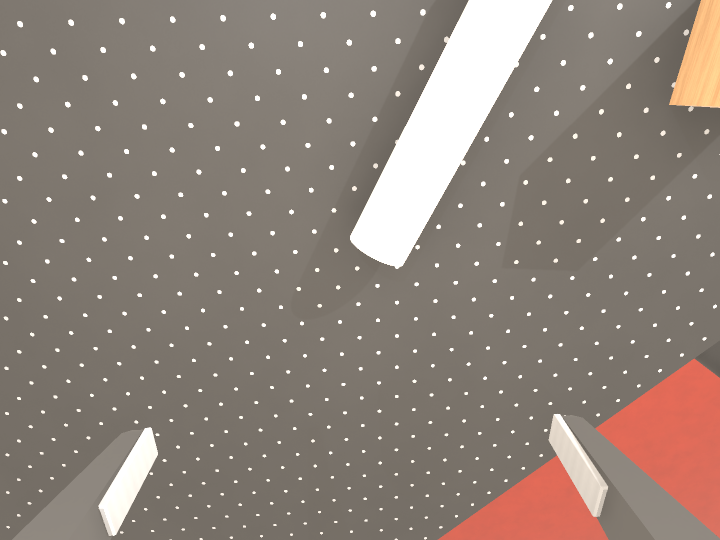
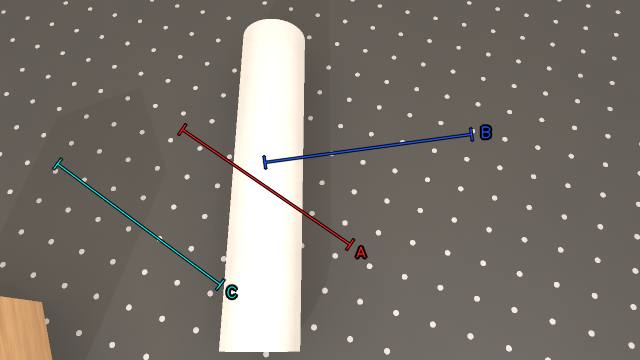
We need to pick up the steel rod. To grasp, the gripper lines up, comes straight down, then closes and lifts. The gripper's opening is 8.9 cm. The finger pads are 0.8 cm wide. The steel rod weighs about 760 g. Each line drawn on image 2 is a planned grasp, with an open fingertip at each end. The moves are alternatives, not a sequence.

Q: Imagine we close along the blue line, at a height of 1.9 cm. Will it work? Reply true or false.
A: false

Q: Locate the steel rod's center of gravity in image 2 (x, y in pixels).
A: (268, 174)

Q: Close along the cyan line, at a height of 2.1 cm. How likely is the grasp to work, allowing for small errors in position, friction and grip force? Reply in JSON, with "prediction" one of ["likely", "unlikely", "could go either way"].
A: {"prediction": "unlikely"}
